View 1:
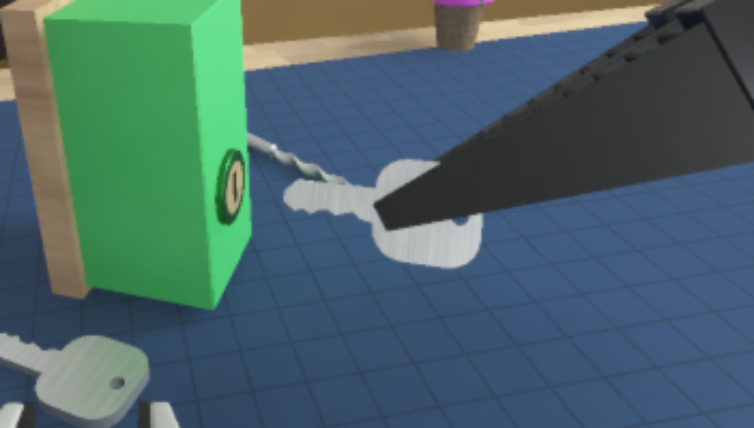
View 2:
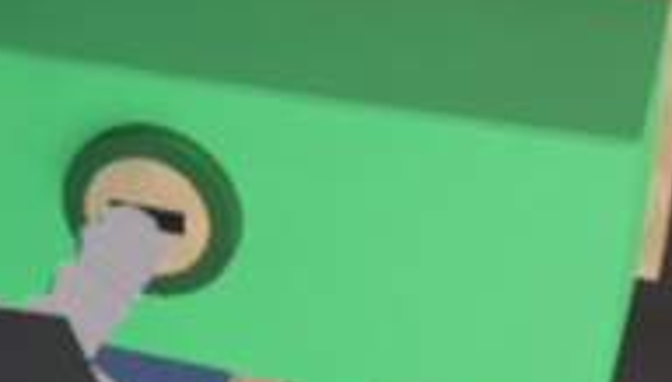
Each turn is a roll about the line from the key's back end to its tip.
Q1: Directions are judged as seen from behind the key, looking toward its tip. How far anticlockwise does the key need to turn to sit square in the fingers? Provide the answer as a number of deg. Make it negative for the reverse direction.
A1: 9
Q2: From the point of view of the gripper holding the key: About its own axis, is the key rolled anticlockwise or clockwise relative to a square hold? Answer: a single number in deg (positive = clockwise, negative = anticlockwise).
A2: 9
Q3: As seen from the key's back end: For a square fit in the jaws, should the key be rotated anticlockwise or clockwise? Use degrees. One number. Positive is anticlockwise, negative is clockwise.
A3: 9
